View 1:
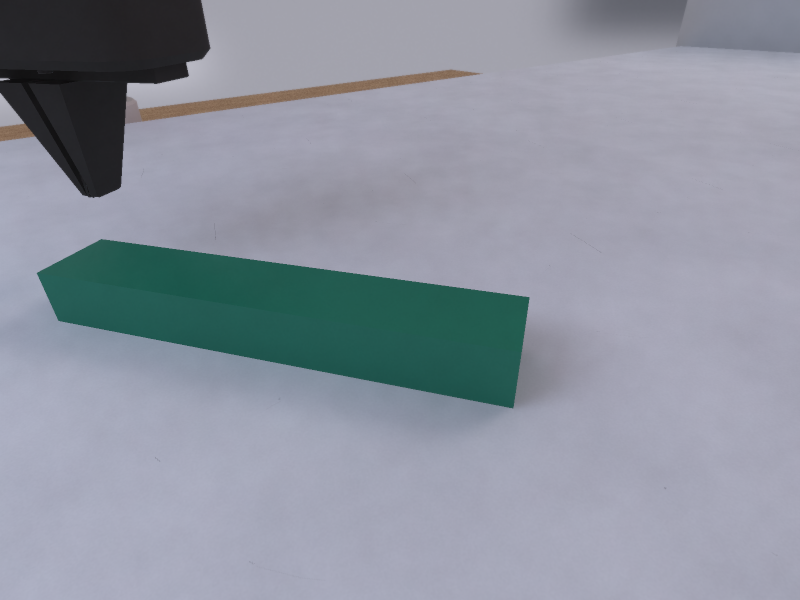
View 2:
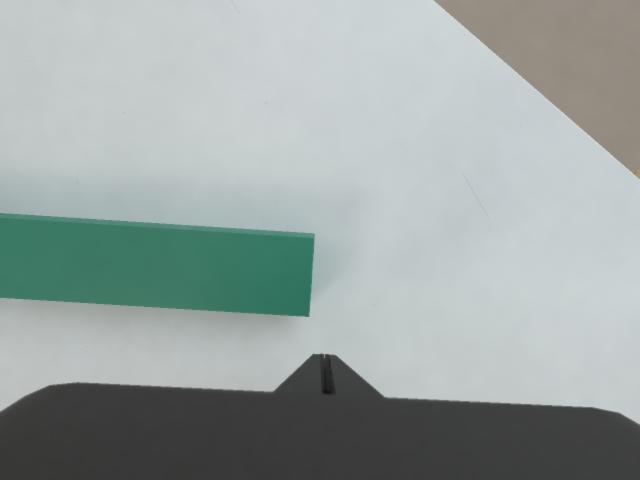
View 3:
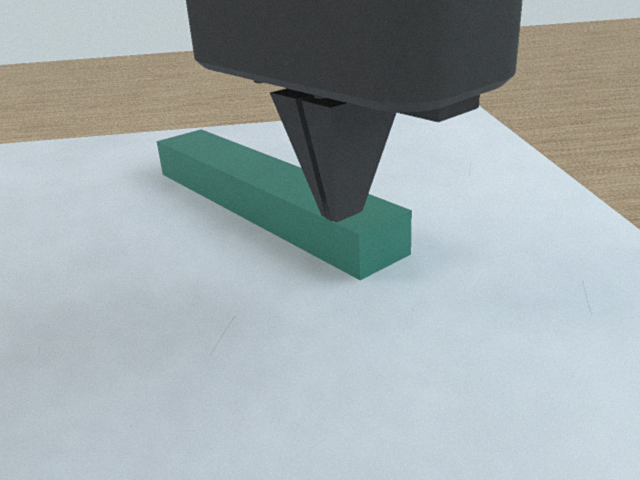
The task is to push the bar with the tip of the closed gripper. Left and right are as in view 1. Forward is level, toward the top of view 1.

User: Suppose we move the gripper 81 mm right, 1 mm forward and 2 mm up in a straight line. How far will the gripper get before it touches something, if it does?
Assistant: All the way
